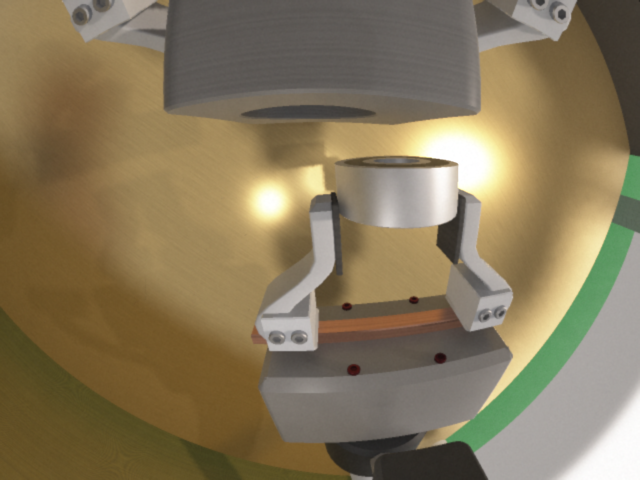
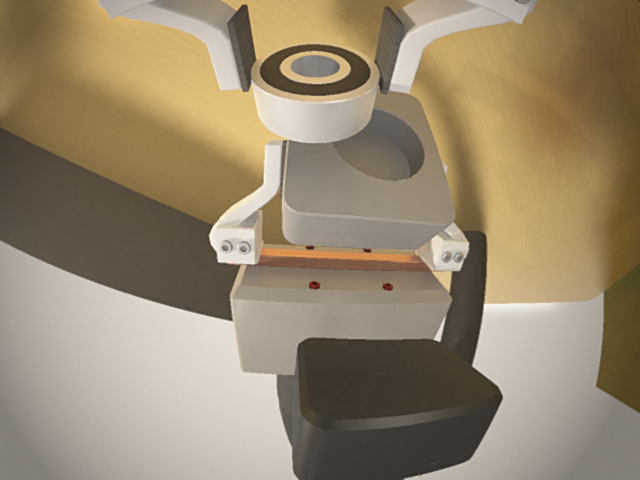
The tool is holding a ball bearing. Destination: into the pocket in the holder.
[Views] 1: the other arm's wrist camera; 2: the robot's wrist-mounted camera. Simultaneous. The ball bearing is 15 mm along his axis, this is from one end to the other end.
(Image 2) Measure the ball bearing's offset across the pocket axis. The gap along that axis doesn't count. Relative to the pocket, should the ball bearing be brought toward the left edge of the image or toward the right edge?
It should be brought toward the right edge.
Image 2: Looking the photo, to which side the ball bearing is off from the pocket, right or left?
Left
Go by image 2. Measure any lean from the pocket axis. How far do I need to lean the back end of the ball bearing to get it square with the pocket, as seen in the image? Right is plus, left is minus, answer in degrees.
5°
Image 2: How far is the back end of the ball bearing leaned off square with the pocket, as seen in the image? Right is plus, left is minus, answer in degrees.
-5°
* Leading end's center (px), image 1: [396, 160]
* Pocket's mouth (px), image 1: [308, 113]
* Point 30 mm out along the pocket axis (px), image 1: [309, 209]
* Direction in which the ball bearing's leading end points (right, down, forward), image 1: [-0.10, -0.91, -0.39]
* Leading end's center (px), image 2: [314, 103]
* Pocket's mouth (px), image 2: [379, 138]
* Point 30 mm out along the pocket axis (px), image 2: [406, 78]
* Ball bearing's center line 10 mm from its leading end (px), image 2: [315, 79]
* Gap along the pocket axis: 13 mm
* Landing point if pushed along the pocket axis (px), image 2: [311, 129]
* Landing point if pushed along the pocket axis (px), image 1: [398, 117]
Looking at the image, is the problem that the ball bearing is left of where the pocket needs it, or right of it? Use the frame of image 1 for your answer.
It's right of it.
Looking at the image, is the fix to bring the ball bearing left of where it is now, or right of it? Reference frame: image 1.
The fix is to bring it left.
